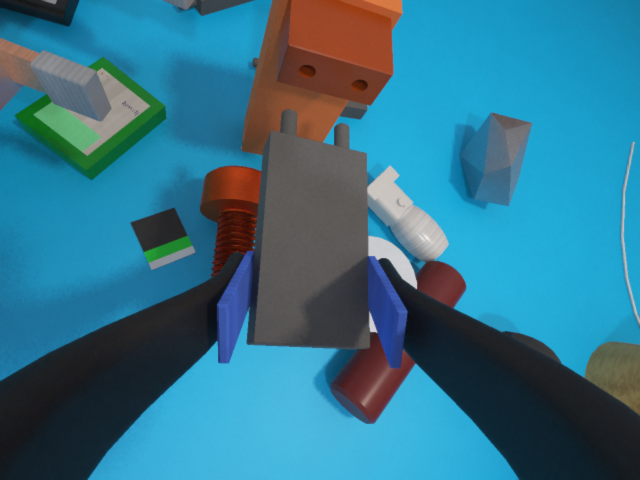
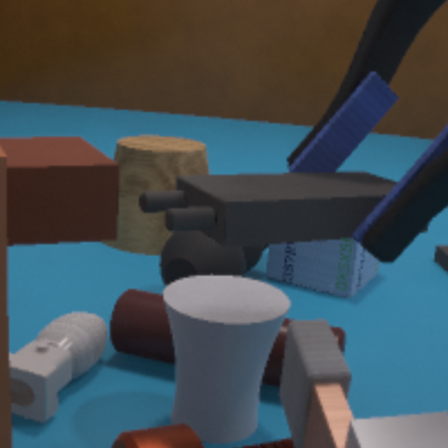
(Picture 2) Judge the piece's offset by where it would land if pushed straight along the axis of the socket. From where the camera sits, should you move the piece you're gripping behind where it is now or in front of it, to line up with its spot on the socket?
Behind

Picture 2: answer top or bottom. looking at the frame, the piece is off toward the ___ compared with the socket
bottom

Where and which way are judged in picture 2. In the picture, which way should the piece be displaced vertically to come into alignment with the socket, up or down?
Up
